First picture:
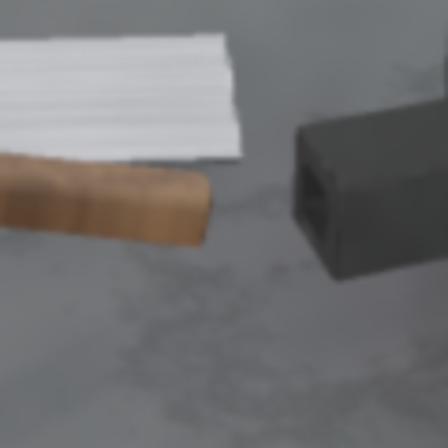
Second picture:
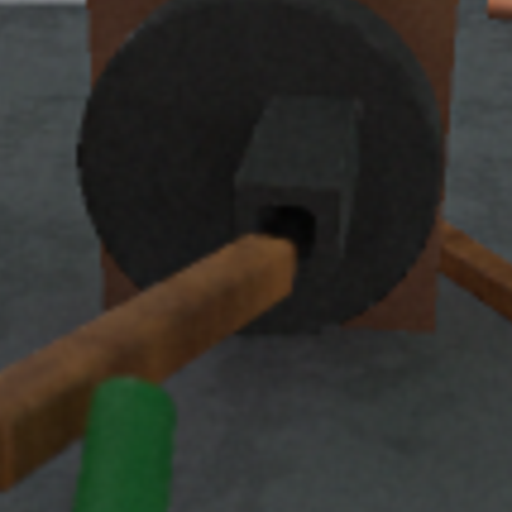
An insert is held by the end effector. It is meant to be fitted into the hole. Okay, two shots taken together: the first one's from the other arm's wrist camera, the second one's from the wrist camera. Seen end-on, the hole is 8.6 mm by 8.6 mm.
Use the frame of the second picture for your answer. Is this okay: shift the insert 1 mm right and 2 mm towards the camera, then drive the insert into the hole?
No. That move goes the wrong way. Swing the insert's back end 16° right and 7° away from the camera, pivoting on its tip. Shift the insert 1 mm right and 2 mm away from the camera. Then slide it straight in.
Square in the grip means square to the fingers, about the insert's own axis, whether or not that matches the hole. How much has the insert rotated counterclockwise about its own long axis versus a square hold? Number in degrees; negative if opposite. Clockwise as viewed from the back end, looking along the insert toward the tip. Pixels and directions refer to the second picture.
-3
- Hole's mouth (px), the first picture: [314, 204]
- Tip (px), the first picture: [204, 211]
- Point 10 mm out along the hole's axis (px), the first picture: [240, 219]
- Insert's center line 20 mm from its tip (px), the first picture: [45, 193]
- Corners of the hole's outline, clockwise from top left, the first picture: [303, 157], [329, 195], [326, 250], [300, 212]
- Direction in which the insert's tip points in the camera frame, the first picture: [0.98, 0.11, 0.16]
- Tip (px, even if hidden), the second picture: [267, 264]
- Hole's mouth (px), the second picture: [284, 233]
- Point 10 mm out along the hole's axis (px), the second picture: [275, 263]
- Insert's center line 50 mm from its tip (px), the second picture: [82, 380]
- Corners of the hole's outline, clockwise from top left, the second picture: [254, 203], [315, 207], [314, 262], [254, 258]
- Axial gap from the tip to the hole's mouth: 15 mm
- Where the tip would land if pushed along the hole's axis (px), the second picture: [281, 220]
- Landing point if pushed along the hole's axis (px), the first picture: [314, 189]
